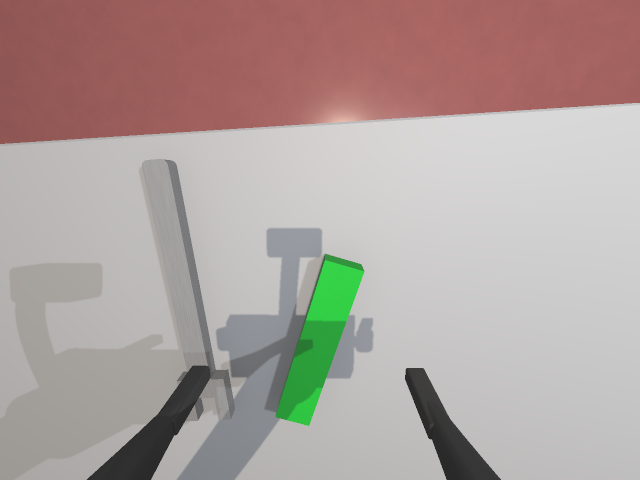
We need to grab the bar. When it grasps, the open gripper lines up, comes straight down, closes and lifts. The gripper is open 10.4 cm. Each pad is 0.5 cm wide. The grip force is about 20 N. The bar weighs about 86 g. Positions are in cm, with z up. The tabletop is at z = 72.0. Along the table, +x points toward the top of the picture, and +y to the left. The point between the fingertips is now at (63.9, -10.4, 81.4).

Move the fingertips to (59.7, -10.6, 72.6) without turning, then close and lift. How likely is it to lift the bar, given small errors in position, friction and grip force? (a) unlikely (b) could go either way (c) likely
c

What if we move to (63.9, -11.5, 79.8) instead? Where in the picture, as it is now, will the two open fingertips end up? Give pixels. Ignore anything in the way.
(239, 351) and (414, 353)

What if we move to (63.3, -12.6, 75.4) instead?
(274, 321) and (409, 322)

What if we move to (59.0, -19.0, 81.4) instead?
(367, 445) and (551, 449)

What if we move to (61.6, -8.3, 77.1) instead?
(210, 354) and (353, 355)
